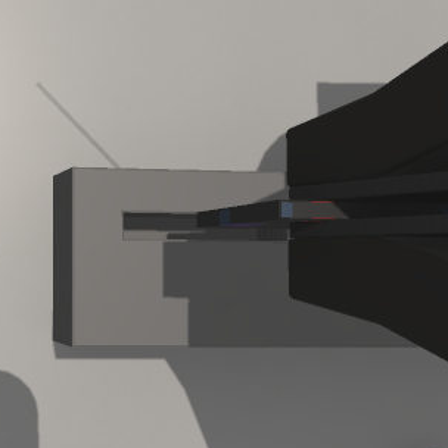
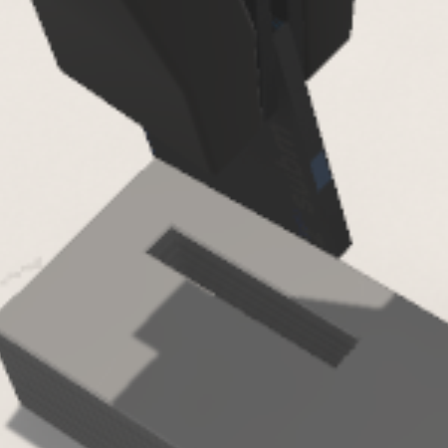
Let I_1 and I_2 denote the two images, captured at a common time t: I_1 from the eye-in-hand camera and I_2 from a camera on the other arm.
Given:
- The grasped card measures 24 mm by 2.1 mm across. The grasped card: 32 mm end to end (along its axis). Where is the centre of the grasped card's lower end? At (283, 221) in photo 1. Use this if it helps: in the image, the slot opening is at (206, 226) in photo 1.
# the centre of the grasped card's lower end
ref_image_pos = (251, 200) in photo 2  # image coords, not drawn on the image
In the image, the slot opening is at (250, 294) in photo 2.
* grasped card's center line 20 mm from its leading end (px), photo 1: (343, 215)
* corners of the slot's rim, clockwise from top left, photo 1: (123, 212), (287, 215), (288, 241), (123, 238)
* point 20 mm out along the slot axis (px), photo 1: (255, 220)
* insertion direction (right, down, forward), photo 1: [-0.15, 0.12, 0.98]
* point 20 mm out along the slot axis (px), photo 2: (216, 176)
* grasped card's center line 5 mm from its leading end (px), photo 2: (240, 168)
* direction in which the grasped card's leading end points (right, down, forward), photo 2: [0.11, 0.65, 0.75]
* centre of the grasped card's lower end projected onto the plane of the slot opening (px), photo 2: (281, 312)
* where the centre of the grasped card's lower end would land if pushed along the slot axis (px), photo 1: (233, 227)
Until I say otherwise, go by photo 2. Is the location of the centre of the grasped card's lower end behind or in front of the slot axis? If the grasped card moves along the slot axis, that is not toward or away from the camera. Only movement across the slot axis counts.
in front
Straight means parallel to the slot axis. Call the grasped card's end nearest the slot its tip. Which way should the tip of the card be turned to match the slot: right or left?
Left
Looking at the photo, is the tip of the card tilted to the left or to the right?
To the right.
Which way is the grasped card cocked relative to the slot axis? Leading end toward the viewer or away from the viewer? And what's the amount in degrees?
1.5° toward
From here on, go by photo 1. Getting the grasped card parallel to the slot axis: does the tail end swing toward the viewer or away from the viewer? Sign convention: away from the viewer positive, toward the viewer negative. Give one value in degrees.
2.5
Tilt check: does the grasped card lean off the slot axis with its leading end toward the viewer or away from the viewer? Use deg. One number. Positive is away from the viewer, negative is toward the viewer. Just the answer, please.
2.5
